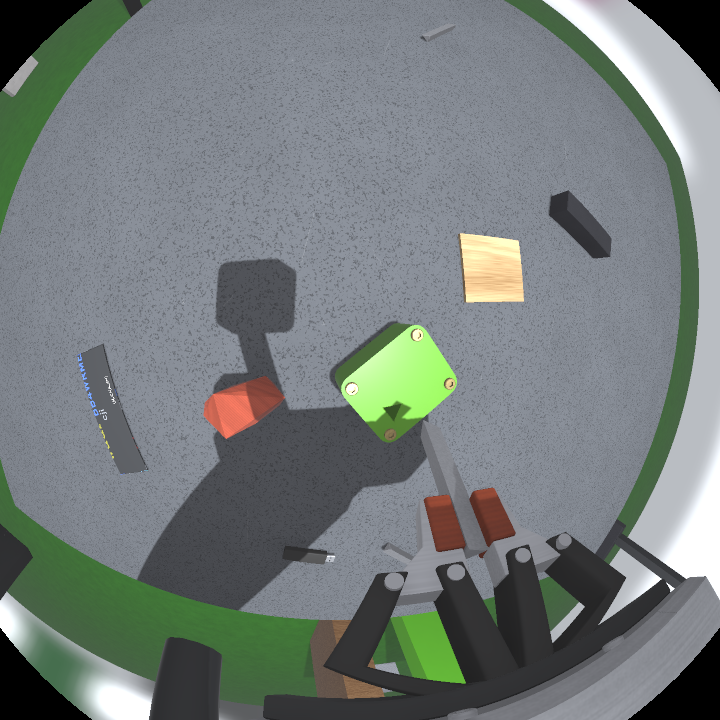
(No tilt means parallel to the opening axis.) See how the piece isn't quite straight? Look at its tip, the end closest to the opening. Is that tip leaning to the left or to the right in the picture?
Right

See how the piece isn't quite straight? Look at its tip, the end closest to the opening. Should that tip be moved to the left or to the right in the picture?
Left

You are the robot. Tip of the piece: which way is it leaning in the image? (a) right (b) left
a

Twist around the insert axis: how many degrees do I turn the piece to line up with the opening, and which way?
36°, counterclockwise

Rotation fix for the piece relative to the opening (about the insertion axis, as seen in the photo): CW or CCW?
CCW

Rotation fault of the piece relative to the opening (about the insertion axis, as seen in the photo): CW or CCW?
CW

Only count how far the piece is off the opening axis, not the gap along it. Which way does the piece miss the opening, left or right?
right

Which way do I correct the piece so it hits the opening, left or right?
left

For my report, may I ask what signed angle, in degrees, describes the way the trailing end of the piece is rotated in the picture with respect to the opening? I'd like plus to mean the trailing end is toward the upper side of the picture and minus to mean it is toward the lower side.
-14°
